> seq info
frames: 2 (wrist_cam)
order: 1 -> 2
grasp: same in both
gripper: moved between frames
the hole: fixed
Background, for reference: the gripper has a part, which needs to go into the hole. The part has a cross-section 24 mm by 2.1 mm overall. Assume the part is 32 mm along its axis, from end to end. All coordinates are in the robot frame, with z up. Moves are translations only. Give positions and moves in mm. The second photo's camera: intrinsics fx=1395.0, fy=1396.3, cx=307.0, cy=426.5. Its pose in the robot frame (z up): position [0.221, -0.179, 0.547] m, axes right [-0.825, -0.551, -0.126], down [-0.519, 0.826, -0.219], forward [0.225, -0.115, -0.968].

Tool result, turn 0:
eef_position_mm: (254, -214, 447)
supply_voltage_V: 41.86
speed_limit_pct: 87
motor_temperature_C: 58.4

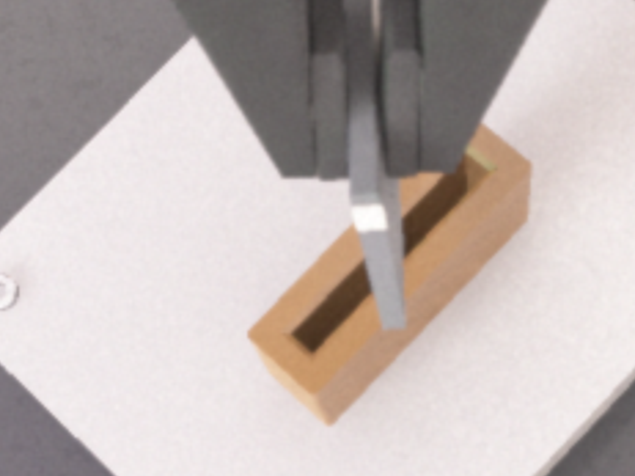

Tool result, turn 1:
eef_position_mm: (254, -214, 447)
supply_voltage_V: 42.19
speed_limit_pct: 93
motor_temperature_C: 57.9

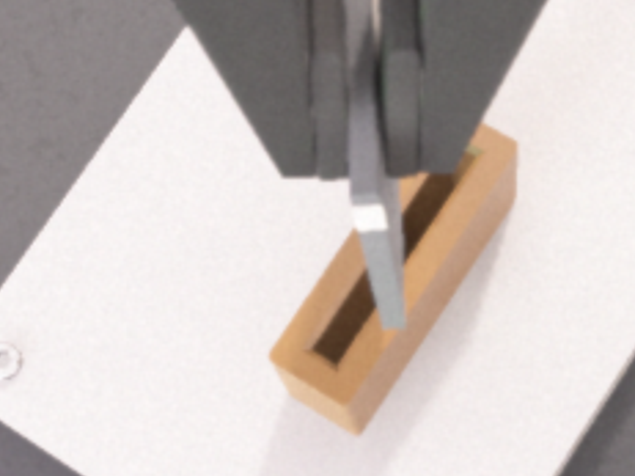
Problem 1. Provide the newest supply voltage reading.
42.19 V
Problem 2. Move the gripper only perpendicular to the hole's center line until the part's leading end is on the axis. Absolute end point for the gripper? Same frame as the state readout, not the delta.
(253, -212, 447)
